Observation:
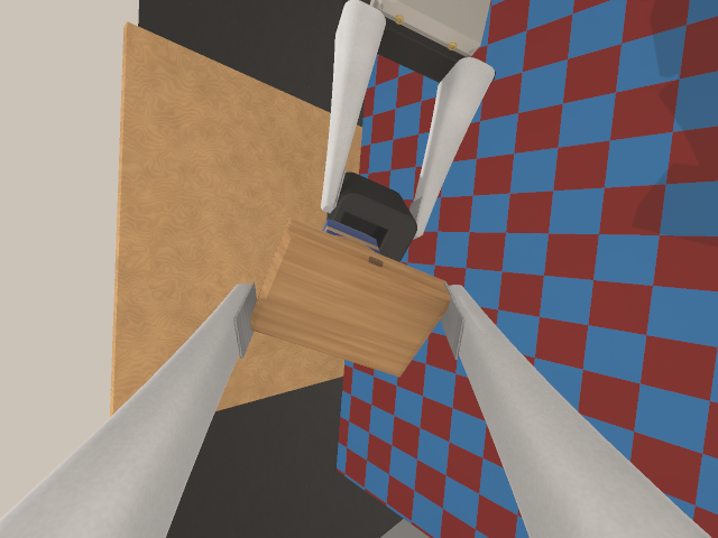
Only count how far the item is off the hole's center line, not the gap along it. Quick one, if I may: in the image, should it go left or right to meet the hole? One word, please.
right
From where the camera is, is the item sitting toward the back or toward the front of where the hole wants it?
front
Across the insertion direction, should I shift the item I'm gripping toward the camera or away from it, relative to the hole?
I should shift it away from the camera.
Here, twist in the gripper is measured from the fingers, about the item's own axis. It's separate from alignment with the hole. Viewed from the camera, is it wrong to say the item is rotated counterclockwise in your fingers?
Yes
